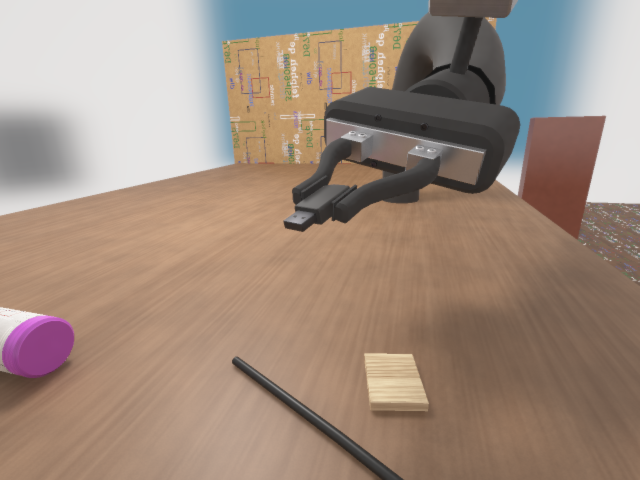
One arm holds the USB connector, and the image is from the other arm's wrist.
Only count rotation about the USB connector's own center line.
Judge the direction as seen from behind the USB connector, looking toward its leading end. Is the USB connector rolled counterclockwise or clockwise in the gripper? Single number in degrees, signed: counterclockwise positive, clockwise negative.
-11.4
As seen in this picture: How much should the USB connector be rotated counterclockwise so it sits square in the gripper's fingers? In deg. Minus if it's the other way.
-11.4
